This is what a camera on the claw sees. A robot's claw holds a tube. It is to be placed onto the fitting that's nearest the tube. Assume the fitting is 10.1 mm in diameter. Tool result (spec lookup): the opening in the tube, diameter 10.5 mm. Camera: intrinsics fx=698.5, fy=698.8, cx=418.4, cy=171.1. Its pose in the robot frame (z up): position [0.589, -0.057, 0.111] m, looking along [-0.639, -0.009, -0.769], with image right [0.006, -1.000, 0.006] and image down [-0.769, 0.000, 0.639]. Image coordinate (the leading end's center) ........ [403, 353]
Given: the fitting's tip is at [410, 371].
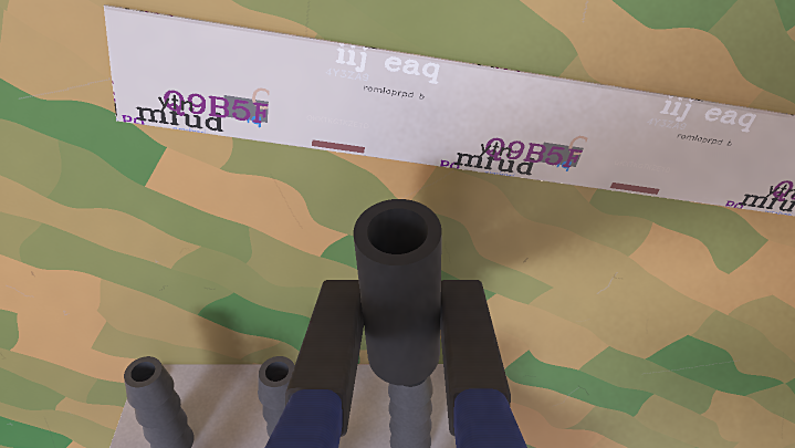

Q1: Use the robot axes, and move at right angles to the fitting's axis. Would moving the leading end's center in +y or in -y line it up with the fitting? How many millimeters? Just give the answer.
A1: 1.4 mm -y

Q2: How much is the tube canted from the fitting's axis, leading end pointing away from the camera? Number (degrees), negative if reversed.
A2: 4

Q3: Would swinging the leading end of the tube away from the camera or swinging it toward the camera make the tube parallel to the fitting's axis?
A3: Toward

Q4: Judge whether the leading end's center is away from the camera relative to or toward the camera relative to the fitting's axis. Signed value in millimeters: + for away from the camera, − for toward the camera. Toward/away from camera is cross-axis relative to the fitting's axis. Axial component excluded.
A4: -0.2

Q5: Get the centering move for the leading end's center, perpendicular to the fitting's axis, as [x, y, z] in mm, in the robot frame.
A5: [0.0, -1.4, -0.2]

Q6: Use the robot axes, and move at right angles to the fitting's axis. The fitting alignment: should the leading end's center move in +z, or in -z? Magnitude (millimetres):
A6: 0.2 mm -z

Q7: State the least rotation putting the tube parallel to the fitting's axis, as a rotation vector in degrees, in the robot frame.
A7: [0, 4, -1]

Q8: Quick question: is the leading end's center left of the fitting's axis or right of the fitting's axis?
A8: Left

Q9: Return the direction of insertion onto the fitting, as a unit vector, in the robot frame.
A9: [-1.00, 0.00, 0.00]
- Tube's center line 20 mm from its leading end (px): [400, 296]
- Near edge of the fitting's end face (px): [410, 386]
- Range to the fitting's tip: 15.7 cm
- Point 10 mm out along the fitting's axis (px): [410, 342]
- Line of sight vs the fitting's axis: 34°
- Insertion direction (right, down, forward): [-0.01, 0.77, 0.64]
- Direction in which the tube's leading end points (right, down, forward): [0.01, 0.72, 0.69]
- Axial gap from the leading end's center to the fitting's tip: 6.6 mm
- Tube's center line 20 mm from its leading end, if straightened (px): [403, 290]
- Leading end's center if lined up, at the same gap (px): [410, 352]
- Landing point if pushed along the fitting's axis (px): [404, 371]
